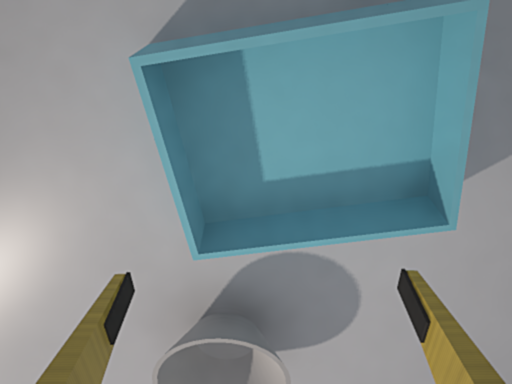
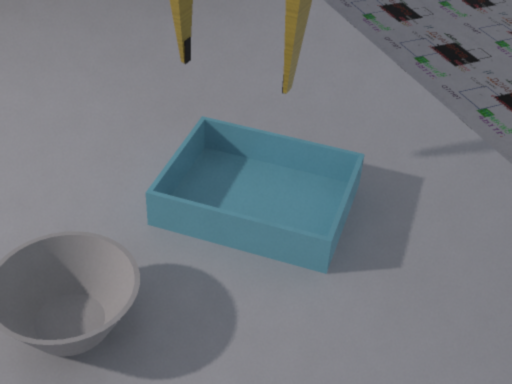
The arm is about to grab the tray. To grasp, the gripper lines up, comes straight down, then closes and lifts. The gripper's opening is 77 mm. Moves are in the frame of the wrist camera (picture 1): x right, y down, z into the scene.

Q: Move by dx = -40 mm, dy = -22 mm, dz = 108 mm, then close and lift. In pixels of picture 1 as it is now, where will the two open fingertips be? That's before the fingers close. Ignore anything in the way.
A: [125, 198] and [257, 196]

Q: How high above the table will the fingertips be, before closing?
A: 8 mm

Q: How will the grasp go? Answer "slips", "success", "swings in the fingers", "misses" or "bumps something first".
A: success
